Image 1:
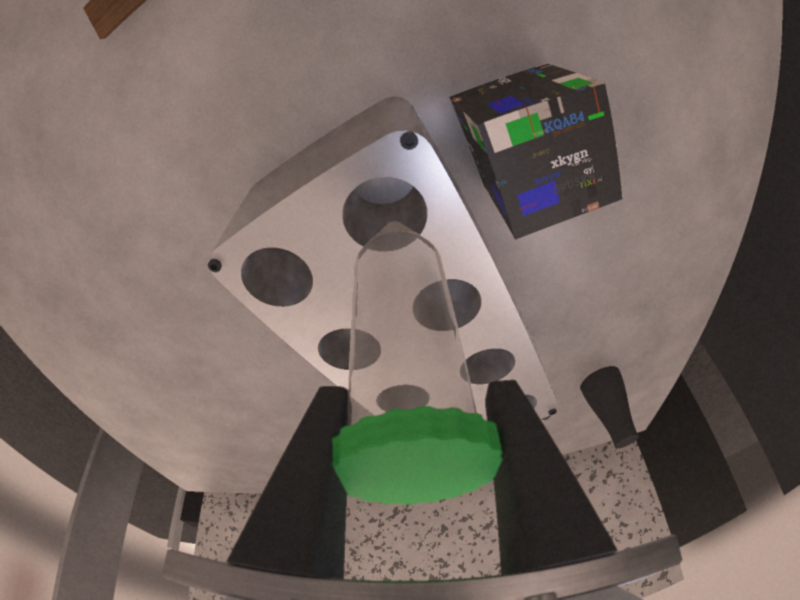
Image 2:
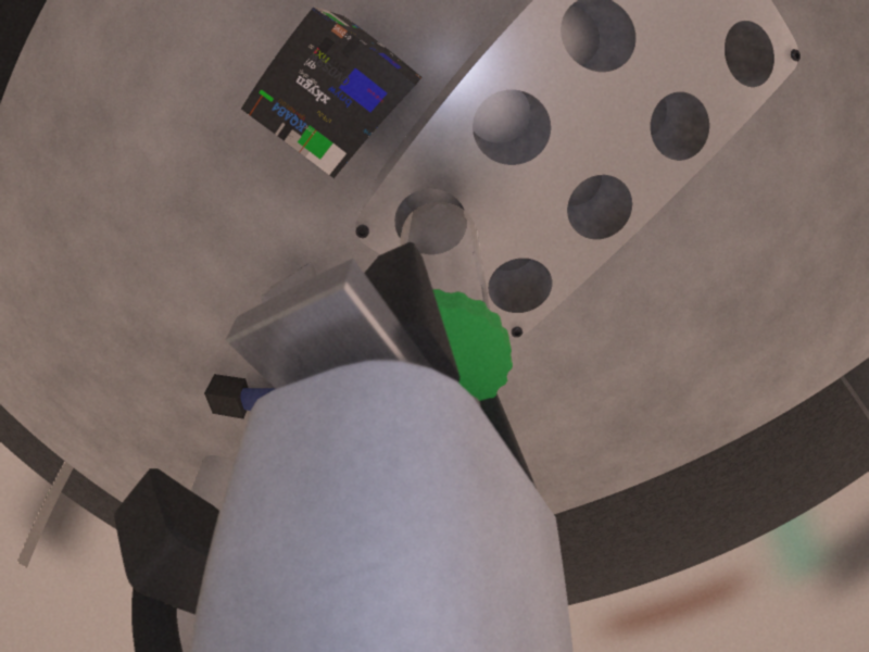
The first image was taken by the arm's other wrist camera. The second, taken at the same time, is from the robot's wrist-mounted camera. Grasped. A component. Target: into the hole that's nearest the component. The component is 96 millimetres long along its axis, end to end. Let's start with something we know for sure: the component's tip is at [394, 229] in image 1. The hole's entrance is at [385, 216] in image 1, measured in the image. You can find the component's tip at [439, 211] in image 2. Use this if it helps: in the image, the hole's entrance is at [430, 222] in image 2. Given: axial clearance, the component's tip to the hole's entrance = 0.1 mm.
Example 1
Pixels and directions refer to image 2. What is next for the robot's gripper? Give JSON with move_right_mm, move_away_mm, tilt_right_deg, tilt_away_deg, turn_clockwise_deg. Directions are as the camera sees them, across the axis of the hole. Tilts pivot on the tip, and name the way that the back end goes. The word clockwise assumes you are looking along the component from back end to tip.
{"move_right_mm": -3.8, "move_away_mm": 5.7, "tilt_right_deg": 0, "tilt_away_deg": 0, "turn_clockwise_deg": 0}
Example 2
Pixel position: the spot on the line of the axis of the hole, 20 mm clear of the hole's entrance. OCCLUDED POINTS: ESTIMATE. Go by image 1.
[386, 244]
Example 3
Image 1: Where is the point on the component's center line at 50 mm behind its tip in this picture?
[403, 320]
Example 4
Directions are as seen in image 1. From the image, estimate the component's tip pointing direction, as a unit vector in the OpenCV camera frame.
[-0.06, -0.66, 0.75]
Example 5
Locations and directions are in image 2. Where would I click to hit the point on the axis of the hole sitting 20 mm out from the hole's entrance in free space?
[429, 242]
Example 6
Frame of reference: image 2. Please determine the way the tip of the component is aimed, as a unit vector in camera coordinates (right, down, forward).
[0.02, -0.62, 0.78]
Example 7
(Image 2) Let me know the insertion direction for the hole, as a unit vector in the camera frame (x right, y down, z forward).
[0.02, -0.62, 0.78]
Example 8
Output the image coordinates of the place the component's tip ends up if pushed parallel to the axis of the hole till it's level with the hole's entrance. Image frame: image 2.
[439, 211]
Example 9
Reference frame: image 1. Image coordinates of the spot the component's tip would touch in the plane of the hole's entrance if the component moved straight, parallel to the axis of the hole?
[394, 229]
